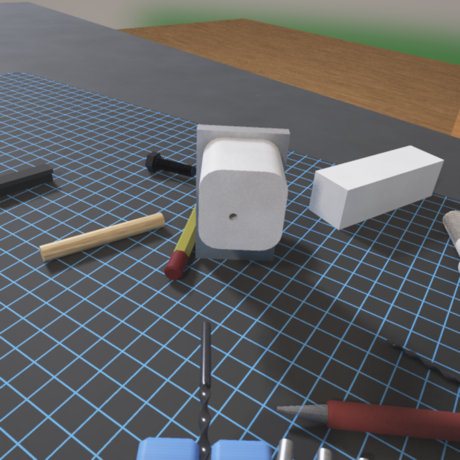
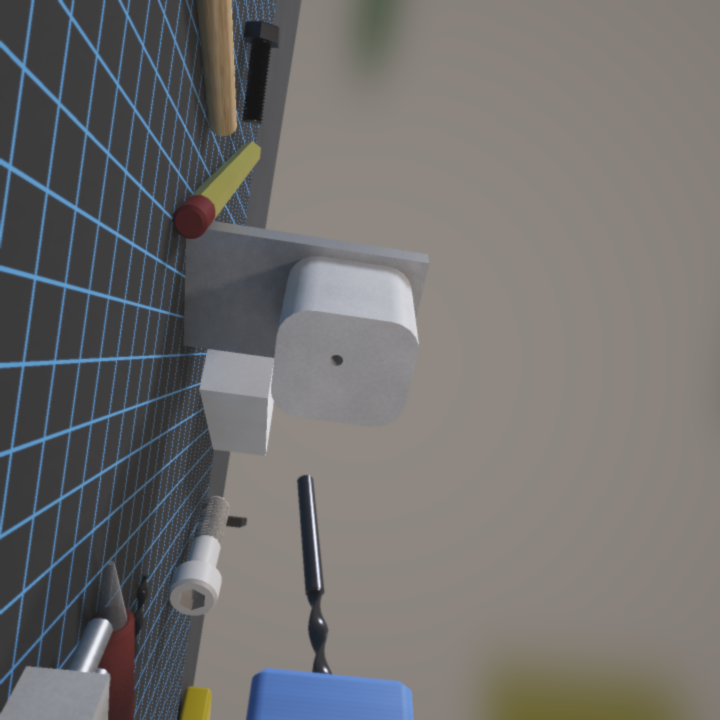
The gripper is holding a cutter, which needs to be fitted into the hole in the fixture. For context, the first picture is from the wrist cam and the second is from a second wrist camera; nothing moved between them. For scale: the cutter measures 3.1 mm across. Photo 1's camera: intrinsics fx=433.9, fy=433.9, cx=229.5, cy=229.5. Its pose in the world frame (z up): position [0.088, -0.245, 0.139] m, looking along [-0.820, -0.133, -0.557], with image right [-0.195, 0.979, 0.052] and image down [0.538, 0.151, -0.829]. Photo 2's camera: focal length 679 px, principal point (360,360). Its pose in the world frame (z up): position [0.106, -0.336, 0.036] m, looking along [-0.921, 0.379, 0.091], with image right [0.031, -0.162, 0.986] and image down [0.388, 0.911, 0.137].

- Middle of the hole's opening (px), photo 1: (233,217)
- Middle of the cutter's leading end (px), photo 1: (206,325)
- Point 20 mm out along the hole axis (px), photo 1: (233,246)
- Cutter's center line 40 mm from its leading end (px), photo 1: (204,439)
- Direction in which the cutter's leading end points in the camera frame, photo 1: [-0.04, -0.44, 0.90]
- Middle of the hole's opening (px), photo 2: (336,360)
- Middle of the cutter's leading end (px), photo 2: (305,479)
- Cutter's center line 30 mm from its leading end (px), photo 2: (317,623)
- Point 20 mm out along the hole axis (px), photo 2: (333,407)
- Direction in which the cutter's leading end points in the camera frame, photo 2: [-0.13, -0.60, 0.79]
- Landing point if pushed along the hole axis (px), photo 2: (319,330)
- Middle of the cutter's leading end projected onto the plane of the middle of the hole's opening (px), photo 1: (212,227)

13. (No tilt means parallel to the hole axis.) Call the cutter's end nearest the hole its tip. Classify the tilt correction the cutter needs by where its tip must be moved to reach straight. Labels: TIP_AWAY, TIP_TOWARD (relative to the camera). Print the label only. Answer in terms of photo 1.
TIP_TOWARD

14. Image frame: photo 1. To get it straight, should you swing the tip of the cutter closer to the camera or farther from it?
closer

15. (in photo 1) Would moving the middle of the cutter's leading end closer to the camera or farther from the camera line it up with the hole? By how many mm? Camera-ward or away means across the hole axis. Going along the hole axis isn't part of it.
Closer, 5.4 mm

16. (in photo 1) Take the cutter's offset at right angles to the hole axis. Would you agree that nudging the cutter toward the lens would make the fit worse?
No

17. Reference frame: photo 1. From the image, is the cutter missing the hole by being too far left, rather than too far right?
Yes
